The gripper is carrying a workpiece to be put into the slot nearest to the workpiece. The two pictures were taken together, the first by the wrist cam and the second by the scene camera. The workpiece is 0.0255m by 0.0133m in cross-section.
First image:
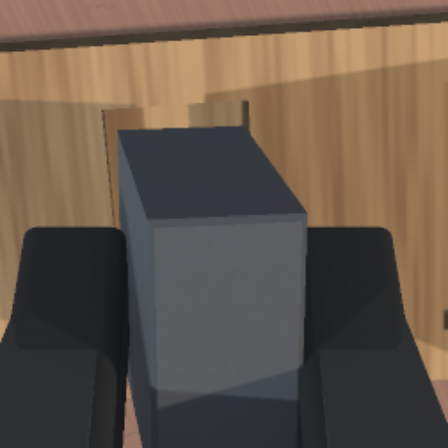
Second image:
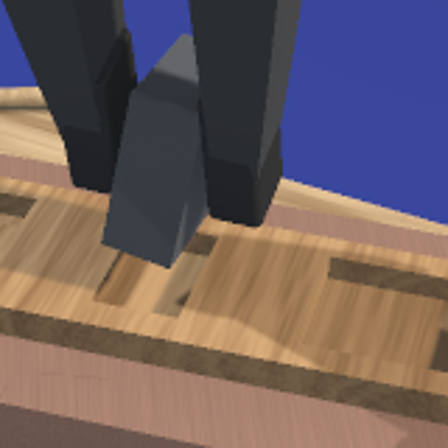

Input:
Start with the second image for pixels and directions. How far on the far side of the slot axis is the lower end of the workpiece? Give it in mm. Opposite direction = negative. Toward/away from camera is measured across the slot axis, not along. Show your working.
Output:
The second image: leading end at [160, 224], slot at [156, 267]
The first image: leading end at [181, 242], slot at [184, 227]
Let g be the gap along the axis, d the offset away from the second image's camera, and s the offset to the right in the second image
s ≈ 0.2 mm
In the second image it looks 8.0 mm out along the axis: 0.84 g + 0.55 d = 8.0
In the first image it looks 1.7 mm out along the axis: 0.32 g - 0.87 d - 0.37 s = 1.7
Solving: g = 8.8 mm, d = 1.2 mm
So: 1.2

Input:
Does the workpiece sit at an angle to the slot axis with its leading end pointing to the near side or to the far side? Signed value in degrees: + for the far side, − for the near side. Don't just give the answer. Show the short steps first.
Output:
If it were straight, the workpiece would be seen about 58° from end-on
It's seen about 56° from end-on
Its rear end leans 58 - 56 = 2° to the near side, so its leading end points to the far side
So: 2

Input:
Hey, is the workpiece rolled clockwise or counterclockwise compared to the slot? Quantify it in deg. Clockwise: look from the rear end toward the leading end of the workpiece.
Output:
Clockwise, 4°

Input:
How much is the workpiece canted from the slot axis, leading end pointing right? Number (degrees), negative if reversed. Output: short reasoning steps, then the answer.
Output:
Leading end at [160, 224]
30 mm back along its center line: [191, 82]
If it were straight, that would be at [166, 76]
The difference has a component of 24.8 px right
At about 5.81 px/mm, that's 24.8 / 5.81 = 4.3 mm
Its rear end leans asin(4.3 / 30) = 8° that way, so its leading end points left
So: -8

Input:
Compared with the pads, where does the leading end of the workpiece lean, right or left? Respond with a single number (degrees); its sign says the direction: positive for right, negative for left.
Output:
-8
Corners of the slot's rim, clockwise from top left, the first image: [101, 109], [248, 99], [262, 336], [125, 345]
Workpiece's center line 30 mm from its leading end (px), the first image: [224, 352]
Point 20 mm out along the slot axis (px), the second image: [161, 173]
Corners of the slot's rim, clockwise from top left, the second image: [137, 221], [219, 237], [178, 318], [90, 300]
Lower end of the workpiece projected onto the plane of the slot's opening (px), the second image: [158, 264]
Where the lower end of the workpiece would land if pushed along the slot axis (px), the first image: [183, 217]

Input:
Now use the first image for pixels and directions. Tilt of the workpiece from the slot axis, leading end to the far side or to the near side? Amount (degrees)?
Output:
Far side, 1°

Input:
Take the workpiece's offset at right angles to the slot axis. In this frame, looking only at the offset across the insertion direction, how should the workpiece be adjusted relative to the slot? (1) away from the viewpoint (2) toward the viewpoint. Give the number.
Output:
1
